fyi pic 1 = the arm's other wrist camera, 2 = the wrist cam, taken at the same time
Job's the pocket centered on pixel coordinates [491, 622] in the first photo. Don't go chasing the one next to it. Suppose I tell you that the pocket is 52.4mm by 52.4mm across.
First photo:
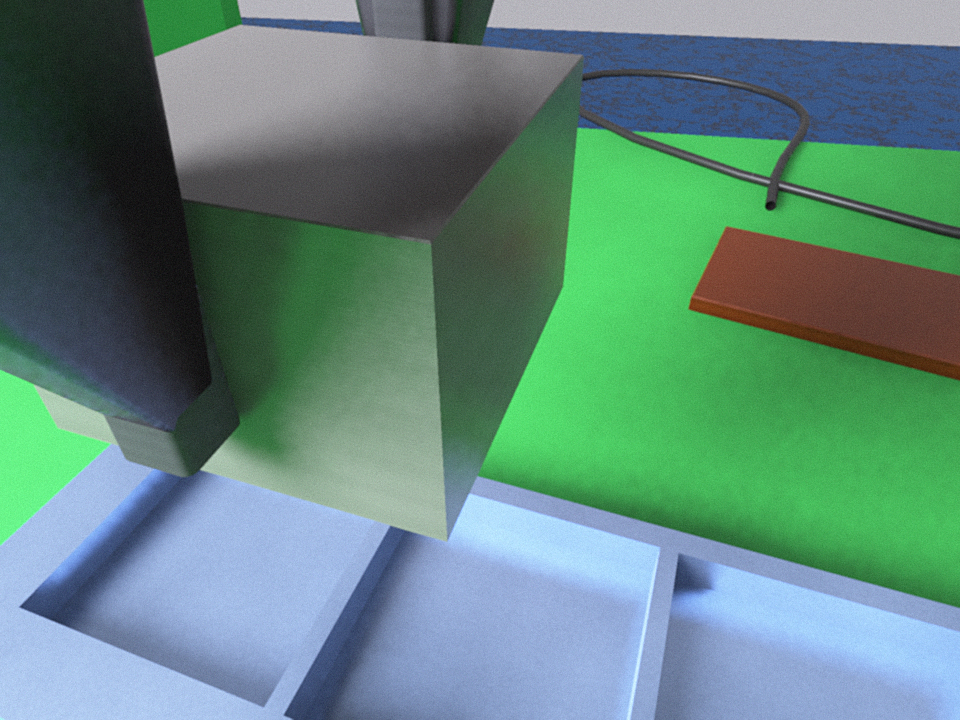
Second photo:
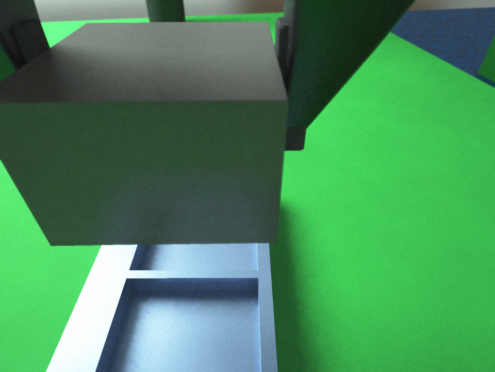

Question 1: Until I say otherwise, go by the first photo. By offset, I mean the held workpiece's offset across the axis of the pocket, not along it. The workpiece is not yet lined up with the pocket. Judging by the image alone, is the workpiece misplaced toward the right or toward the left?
Toward the left

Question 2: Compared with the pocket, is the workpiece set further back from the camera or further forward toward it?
Further back

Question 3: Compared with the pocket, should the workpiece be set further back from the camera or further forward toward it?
Further forward
